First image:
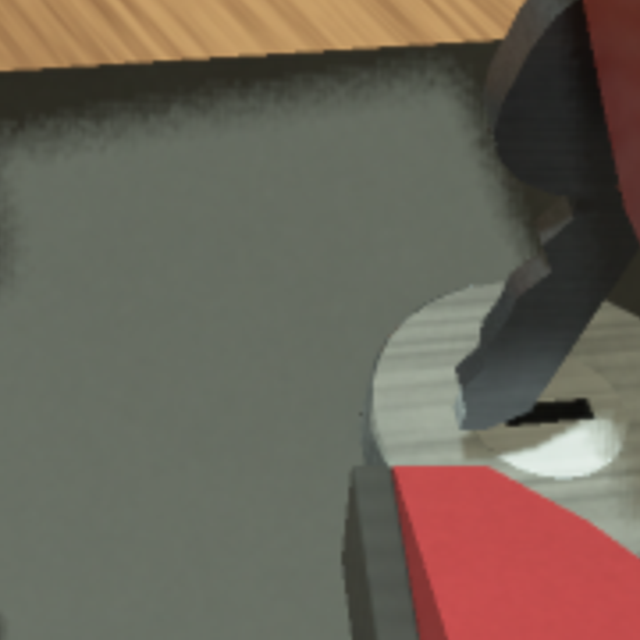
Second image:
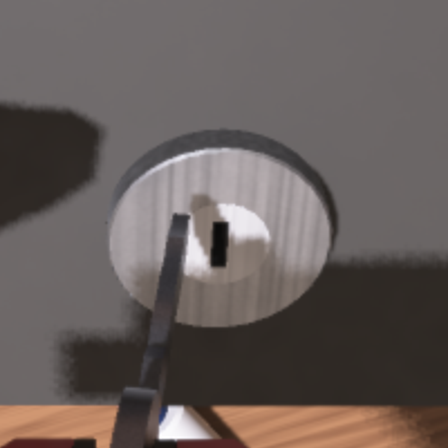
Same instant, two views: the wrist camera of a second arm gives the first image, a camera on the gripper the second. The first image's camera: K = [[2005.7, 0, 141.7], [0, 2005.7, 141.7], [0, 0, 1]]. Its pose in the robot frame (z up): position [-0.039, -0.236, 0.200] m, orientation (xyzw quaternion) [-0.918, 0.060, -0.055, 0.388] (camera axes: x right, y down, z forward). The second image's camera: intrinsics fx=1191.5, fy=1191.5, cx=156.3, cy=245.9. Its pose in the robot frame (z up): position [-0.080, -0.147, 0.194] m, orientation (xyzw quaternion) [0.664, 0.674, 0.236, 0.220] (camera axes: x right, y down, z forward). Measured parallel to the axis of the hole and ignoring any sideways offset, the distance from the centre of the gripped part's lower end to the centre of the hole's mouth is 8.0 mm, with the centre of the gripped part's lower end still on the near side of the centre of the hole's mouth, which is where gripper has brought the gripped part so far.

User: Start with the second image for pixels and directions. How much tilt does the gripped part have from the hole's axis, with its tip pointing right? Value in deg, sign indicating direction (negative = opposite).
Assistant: 9

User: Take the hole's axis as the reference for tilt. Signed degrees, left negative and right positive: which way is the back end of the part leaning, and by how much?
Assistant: -9°

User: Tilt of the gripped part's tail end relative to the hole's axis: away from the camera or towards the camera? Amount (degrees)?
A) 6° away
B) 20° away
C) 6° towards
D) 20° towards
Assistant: A

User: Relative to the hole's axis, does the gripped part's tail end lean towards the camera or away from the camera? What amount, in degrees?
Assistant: Away, 6°

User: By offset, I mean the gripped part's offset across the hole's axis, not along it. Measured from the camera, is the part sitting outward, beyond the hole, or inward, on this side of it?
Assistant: Inward

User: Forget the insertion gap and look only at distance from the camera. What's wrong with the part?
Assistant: Too close to the camera.
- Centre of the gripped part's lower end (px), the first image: [469, 418]
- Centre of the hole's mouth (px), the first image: [547, 412]
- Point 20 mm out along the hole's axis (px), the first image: [595, 255]
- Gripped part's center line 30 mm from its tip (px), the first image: [606, 201]
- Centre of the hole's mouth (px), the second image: [219, 244]
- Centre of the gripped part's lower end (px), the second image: [181, 220]
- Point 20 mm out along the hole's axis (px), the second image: [229, 342]
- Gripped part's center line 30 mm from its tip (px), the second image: [148, 406]
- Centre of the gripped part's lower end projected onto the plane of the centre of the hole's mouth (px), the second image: [179, 184]
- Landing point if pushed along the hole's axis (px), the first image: [454, 478]

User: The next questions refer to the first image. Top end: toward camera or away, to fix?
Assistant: away

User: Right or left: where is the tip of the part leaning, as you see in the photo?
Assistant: left

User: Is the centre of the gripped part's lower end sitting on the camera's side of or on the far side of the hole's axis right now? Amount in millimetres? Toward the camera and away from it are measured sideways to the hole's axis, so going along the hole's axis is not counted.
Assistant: Camera's side, 10 mm

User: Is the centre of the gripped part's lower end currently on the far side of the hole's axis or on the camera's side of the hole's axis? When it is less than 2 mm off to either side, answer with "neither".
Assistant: Camera's side
